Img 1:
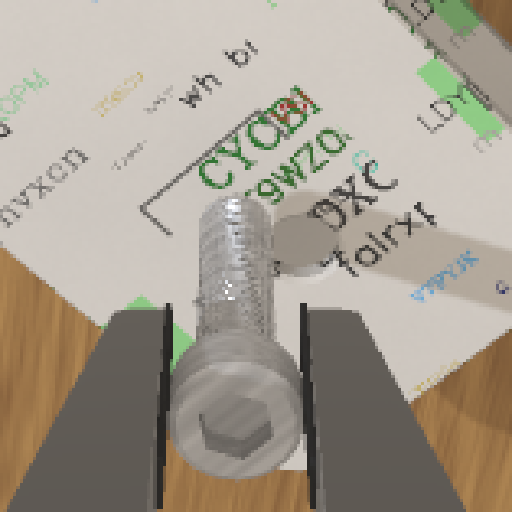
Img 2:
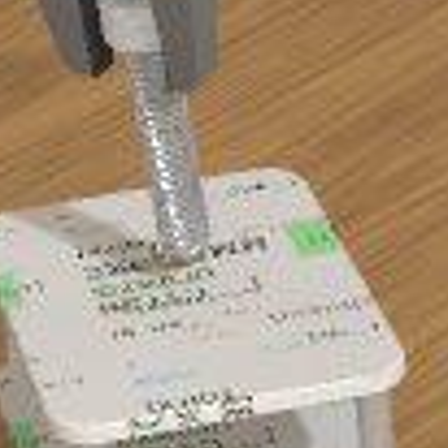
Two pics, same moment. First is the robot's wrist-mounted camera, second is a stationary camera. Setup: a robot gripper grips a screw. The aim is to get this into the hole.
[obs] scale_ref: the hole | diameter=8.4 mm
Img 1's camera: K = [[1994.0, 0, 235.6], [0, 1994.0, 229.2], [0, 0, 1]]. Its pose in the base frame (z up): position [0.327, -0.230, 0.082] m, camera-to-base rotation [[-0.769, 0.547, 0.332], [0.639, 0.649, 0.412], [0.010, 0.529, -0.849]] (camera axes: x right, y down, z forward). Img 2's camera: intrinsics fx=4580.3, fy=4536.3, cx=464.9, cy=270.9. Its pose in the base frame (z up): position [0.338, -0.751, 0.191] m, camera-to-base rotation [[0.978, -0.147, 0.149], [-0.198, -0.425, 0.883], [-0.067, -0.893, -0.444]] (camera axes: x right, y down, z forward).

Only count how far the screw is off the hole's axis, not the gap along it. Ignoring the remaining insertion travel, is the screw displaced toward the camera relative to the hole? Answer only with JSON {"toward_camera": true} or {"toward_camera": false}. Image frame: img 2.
{"toward_camera": true}

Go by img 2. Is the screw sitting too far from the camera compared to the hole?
No

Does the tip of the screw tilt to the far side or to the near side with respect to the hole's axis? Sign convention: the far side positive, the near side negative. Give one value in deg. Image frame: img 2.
+7

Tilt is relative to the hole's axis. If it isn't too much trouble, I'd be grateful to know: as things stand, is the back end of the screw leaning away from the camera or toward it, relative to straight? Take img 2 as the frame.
Toward

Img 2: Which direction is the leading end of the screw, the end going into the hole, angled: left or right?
right

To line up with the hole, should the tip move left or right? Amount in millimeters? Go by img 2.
left, 2 mm

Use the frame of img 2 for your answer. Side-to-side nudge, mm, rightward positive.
-2 mm

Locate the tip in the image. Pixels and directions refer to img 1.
(236, 225)

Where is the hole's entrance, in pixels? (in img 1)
(302, 249)

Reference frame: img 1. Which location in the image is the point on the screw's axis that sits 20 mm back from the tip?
(236, 306)

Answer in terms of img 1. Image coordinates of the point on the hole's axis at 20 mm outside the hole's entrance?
(309, 350)

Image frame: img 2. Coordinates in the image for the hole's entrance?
(173, 255)

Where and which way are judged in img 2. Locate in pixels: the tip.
(186, 242)

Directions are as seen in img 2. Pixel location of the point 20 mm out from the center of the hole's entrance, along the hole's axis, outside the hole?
(161, 136)

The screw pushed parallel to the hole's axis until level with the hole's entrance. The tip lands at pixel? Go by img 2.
(190, 284)

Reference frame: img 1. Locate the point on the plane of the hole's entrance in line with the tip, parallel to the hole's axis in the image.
(235, 192)

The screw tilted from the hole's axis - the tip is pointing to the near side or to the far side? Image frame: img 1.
far side

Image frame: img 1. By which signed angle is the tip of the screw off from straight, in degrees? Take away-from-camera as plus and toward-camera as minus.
+8°
